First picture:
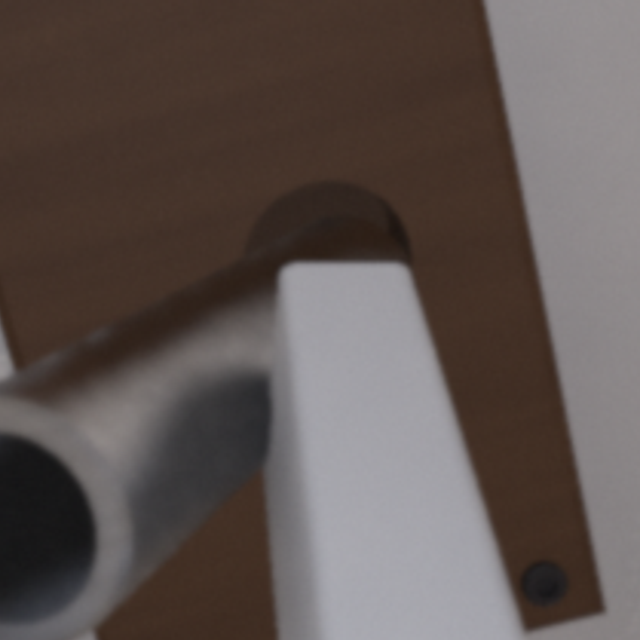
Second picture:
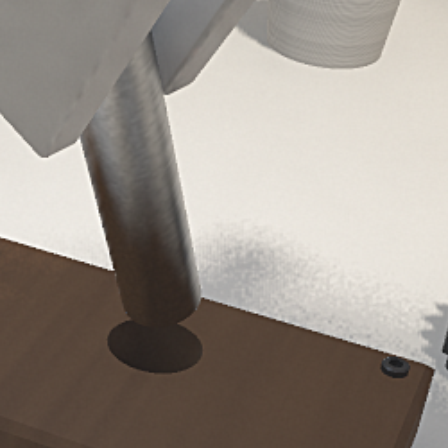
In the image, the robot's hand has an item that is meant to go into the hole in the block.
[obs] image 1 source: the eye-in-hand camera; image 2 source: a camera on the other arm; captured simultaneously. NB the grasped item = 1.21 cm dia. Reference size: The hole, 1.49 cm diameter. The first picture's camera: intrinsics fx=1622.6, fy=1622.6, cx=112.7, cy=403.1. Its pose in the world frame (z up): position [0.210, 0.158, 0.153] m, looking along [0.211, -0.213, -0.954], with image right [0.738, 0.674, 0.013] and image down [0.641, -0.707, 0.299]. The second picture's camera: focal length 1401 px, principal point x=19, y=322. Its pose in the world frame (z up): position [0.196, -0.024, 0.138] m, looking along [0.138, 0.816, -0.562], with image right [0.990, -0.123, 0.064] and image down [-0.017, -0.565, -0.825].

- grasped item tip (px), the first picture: x=341, y=289
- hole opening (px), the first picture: x=327, y=265
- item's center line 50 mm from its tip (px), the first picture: x=131, y=438
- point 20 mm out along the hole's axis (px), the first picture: x=363, y=323
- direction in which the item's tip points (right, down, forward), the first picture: [0.36, -0.23, 0.91]
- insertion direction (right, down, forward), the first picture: [-0.01, -0.30, 0.95]
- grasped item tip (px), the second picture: x=161, y=296
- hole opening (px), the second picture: x=154, y=345
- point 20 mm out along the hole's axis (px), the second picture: x=171, y=234
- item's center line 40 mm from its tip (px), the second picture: x=116, y=95
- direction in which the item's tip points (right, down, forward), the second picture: [0.22, 0.64, 0.73]
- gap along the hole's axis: 0.0089 m
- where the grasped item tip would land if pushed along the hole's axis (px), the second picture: x=154, y=345
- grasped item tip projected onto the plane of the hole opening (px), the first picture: x=326, y=265
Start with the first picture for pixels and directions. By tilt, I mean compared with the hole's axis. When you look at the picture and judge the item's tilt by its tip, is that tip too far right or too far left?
The tip is too far right.
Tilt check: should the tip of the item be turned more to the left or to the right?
left
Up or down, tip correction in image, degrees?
Up 3.2°
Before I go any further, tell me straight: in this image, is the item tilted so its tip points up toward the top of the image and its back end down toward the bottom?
No
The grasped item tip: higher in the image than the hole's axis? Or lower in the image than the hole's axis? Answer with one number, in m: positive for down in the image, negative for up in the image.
0.0000
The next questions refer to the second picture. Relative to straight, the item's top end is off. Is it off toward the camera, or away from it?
toward
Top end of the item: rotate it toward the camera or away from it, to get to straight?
Away
